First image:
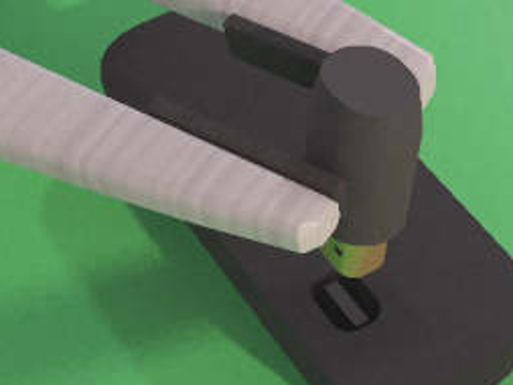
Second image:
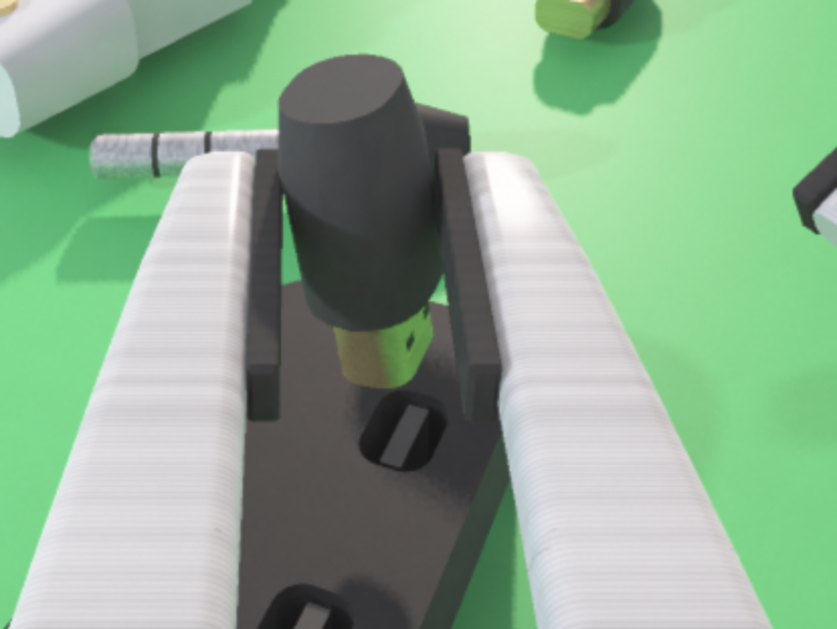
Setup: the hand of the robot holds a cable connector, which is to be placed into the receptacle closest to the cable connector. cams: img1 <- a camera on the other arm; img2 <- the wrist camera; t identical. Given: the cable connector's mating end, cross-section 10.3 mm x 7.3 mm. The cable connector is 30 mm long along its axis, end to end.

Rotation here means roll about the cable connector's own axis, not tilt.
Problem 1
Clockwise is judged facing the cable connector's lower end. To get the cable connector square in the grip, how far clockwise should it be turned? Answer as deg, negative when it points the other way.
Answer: 24

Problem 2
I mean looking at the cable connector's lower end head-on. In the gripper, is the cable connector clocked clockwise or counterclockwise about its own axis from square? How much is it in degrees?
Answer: 24° counterclockwise

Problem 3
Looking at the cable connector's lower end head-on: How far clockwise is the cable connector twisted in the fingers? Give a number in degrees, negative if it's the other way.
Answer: -24
